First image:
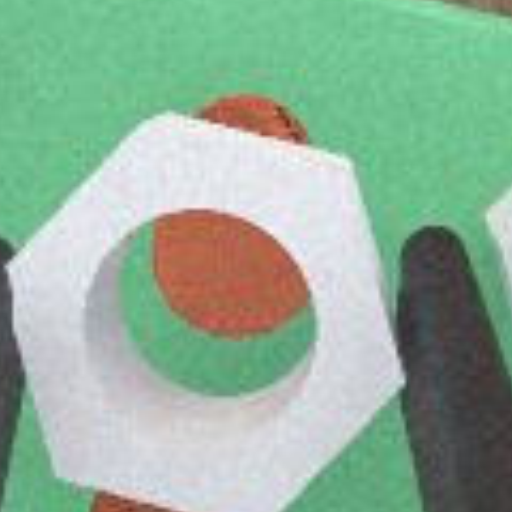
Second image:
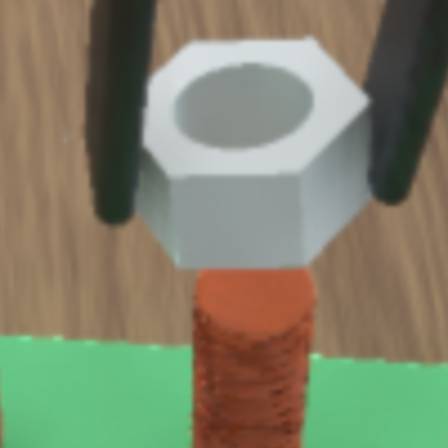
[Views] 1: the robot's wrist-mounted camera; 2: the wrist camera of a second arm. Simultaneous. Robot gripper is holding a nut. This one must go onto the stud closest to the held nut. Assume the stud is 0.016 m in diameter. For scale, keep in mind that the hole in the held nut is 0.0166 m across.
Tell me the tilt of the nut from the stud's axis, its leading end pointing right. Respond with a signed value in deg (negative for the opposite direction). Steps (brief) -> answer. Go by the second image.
Leading end at (250, 201)
10 mm back along its center line: (244, 131)
If it were straight, that would be at (253, 139)
The difference has a component of 9.0 px left
At about 8.49 px/mm, that's 9.0 / 8.49 = 1.1 mm
Its rear end leans asin(1.1 / 10) = 6° that way, so its leading end points right
Final answer: +6
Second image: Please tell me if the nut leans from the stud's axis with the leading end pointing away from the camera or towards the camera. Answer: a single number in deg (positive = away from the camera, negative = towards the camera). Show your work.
If it were straight, the nut would be seen about 45° from end-on
It's seen about 53° from end-on
Its rear end leans 53 - 45 = 8° away from the camera, so its leading end points towards the camera
Final answer: -8
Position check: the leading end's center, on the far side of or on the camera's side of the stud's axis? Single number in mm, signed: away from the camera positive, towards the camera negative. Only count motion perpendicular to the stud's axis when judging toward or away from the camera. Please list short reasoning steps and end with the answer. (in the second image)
The second image: leading end at (250, 201), stud at (255, 289)
The first image: leading end at (221, 291), stud at (236, 257)
Let g be the gap along the axis, d the offset away from the second image's camera, and s the offset to the right in the second image
s ≈ -1.1 mm
In the second image it looks 10.4 mm out along the axis: 0.68 g + 0.74 d = 10.4
In the first image it looks 2.7 mm out along the axis: 0.31 g - 0.95 d + 0.11 s = 2.7
Solving: g = 13.7 mm, d = 1.5 mm
Final answer: +1.5
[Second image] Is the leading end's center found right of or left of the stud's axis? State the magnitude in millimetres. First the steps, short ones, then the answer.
Leading end at (250, 201), stud at (255, 289)
Gap along the axis ≈ 13.9 mm
Pushed straight on, it lands at (246, 280)
Its miss has a component of 8.9 px left
Scale that way ≈ 7.83 px/mm
Offset = 8.9 / 7.83 = 1.1 mm
Final answer: 1.1 mm left
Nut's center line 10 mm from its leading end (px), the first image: (205, 316)
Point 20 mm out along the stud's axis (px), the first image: (229, 339)
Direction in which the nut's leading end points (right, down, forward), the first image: [0.10, 0.03, 0.99]
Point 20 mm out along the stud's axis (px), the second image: (261, 173)
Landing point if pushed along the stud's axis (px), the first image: (227, 239)
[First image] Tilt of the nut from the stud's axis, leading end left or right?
Right
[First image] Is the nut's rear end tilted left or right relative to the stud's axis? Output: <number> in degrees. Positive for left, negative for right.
+5
